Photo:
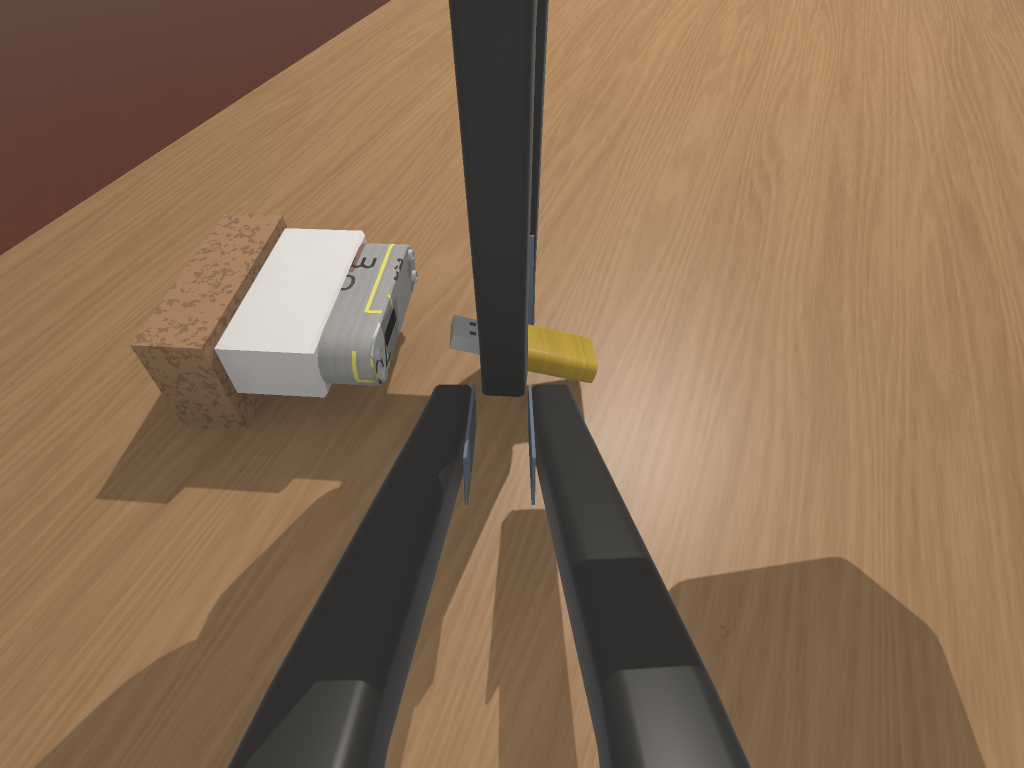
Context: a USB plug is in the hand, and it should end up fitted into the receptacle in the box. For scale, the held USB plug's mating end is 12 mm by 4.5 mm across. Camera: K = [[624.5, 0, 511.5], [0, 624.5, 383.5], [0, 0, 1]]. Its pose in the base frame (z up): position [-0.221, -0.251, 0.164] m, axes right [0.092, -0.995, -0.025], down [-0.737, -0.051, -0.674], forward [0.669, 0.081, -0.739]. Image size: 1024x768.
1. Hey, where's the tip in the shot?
[451, 331]
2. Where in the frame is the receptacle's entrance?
[390, 327]
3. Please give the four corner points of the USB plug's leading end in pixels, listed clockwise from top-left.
[453, 314], [452, 335], [449, 348], [450, 327]
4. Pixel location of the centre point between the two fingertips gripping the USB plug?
[510, 356]
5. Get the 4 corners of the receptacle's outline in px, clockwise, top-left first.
[393, 306], [396, 319], [387, 348], [384, 335]
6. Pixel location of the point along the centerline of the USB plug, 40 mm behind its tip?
[582, 358]
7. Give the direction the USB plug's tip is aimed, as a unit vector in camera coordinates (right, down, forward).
[-0.96, -0.19, -0.20]
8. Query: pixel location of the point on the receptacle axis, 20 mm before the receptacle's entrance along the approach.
[458, 330]
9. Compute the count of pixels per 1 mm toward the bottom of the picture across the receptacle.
3.4
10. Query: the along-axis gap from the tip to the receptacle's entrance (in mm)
18.3 mm
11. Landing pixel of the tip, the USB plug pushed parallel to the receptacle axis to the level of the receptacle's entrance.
[389, 328]
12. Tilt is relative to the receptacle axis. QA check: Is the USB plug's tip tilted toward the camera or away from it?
The tip is tilted 16° toward the camera.
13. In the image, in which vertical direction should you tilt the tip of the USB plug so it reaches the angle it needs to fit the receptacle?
Down
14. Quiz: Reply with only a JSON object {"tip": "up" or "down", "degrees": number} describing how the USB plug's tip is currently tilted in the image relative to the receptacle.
{"tip": "up", "degrees": 9}
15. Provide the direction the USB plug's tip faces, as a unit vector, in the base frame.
[-0.08, 0.95, 0.30]
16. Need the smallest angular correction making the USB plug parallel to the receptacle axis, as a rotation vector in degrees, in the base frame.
[-17, 0, -5]
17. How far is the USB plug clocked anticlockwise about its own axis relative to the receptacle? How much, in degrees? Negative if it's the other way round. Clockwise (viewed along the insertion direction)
-13
